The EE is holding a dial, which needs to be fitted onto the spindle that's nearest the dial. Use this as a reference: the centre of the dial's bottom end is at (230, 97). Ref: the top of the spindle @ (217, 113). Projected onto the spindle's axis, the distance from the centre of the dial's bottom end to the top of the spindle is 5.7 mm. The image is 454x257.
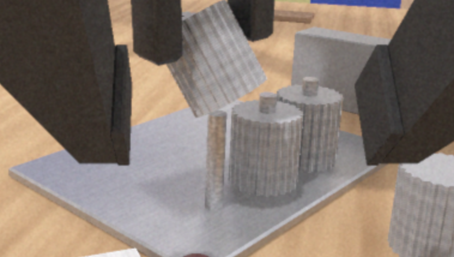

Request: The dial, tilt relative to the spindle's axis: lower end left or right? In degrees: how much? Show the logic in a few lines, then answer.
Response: Lower end at (230, 97)
20 mm back along its center line: (193, 28)
If it were straight, that would be at (234, 19)
The difference has a component of 41.1 px left
At about 4.03 px/mm, that's 41.1 / 4.03 = 10.2 mm
Its rear end leans asin(10.2 / 20) = 31° that way, so its lower end points right
Answer: 31 deg right
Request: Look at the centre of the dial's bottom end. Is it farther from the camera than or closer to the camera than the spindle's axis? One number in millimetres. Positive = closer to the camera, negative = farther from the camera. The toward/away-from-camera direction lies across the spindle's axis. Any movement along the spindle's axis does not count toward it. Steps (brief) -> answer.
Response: Lower end at (230, 97), spindle at (217, 113)
Gap along the axis ≈ 5.7 mm
Pushed straight on, it lands at (229, 118)
Its miss has a component of 5.1 px closer to the camera
Scale that way ≈ 1.3 px/mm
Offset = 5.1 / 1.3 = 3.9 mm
Answer: 3.9
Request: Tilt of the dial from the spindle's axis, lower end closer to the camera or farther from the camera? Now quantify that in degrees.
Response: 11 deg closer
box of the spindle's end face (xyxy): [207, 110, 226, 116]
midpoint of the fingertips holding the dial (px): (205, 47)
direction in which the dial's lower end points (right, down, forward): [0.48, 0.87, 0.08]
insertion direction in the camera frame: [-0.01, 0.94, 0.33]
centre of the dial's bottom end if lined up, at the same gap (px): (218, 92)
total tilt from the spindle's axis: 32 deg
